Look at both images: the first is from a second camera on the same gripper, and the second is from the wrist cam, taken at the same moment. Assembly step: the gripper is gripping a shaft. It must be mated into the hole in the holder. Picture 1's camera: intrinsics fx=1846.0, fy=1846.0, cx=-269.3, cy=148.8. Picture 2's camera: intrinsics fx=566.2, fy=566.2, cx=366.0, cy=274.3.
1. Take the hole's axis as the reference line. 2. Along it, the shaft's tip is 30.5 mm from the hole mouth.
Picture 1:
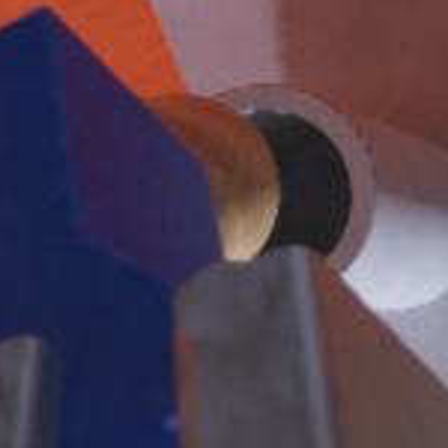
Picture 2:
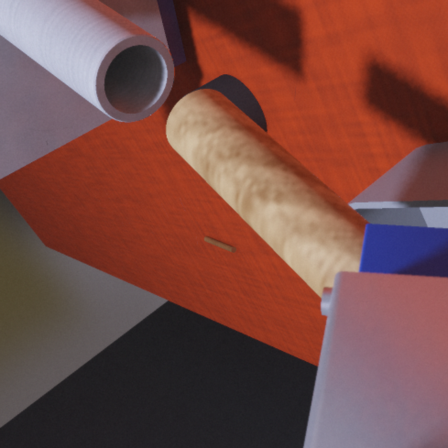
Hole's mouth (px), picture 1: (260, 196)
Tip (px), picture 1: (181, 189)
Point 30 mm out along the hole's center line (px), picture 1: (190, 182)
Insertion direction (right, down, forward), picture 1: [0.51, 0.07, 0.86]
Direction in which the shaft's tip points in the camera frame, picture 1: [0.47, -0.06, 0.88]
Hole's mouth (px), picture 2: (137, 80)
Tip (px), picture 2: (199, 122)
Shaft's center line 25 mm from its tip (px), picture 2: (249, 169)
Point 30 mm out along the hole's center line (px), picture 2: (200, 124)
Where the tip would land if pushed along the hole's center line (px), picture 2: (135, 77)
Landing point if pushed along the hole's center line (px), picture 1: (253, 202)

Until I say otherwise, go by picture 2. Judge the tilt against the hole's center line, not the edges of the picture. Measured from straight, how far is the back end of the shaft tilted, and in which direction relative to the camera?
5°, toward the camera

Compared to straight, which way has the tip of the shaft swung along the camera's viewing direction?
Away from the camera

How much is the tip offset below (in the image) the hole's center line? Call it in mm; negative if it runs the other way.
0

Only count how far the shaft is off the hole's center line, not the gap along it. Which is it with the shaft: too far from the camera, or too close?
Too close to the camera, 1 mm.

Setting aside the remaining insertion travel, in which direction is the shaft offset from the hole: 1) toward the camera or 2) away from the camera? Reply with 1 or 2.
1

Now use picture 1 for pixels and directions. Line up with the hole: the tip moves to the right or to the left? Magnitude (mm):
Right, 1 mm

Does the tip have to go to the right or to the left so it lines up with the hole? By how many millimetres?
Right, 1 mm
